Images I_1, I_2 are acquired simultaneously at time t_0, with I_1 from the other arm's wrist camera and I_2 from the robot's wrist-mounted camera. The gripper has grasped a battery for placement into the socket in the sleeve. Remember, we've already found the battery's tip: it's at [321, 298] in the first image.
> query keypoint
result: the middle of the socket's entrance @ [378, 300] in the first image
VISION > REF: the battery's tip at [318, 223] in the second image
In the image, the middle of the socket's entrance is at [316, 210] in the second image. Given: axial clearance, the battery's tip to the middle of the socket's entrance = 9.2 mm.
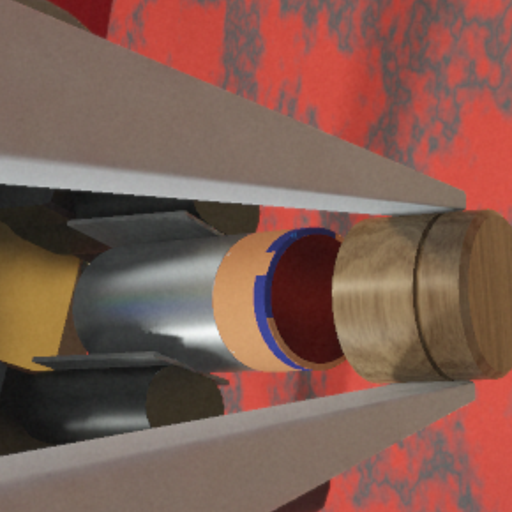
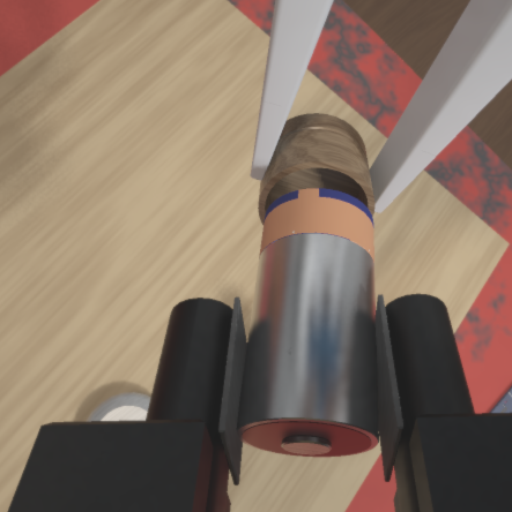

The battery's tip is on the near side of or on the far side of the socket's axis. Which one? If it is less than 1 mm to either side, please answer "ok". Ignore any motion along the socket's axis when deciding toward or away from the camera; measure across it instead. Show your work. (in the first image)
The first image: tip at [321, 298], socket at [378, 300]
The second image: tip at [318, 223], socket at [316, 210]
Let g be the gap along the axis, d the offset away from the first image's camera, and s the offset downward in the first image
s ≈ -1.0 mm
In the first image it looks 9.7 mm out along the axis: 0.87 g - 0.49 d = 9.7
In the second image it looks 3.1 mm out along the axis: 0.65 g + 0.71 d + 0.29 s = 3.1
Solving: g = 9.1 mm, d = -3.6 mm
So: Near side

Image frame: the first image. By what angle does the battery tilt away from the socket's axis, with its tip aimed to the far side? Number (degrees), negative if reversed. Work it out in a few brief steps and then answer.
Tip at [321, 298]
50 mm back along its center line: [133, 309]
If it were straight, that would be at [90, 312]
The difference has a component of 38.8 px to the far side
At about 3.91 px/mm, that's 38.8 / 3.91 = 9.9 mm
Its rear end leans asin(9.9 / 50) = 11° that way, so its tip points to the near side
So: -11

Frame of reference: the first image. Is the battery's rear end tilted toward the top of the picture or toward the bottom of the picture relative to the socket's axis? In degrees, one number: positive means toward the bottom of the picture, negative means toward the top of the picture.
0
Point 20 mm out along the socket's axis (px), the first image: [281, 306]
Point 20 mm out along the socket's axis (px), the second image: [318, 266]
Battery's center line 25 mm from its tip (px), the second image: [313, 317]
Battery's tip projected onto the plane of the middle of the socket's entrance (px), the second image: [317, 199]
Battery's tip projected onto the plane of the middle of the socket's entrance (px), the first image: [367, 295]
